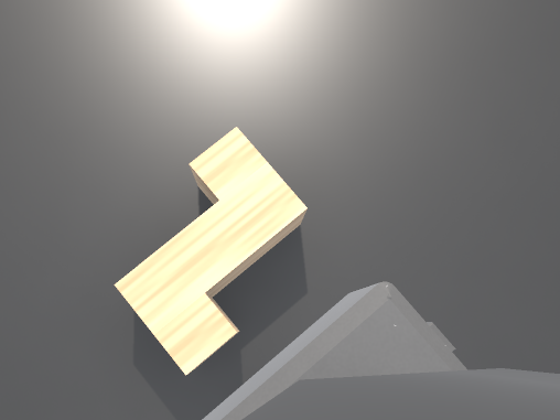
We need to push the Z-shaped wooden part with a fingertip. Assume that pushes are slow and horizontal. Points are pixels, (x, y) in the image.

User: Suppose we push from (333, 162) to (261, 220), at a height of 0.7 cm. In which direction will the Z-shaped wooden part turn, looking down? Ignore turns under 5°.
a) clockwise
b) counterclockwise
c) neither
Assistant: c

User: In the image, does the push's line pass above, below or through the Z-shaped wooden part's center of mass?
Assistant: Through it

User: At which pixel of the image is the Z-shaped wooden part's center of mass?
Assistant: (215, 251)

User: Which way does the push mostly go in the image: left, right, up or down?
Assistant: left
